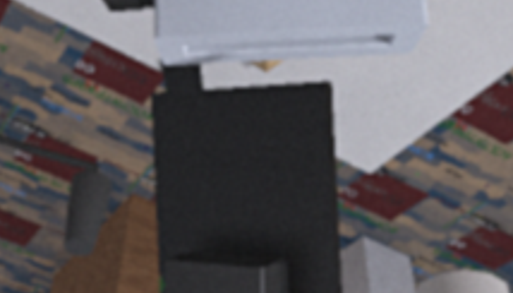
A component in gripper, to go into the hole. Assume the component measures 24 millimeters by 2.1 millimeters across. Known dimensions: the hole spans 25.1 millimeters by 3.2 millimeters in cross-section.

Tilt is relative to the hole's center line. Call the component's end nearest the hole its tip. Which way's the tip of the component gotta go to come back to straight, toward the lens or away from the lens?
Away

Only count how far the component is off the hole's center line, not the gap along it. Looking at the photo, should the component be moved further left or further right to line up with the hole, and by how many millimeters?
Further right, 6.5 mm
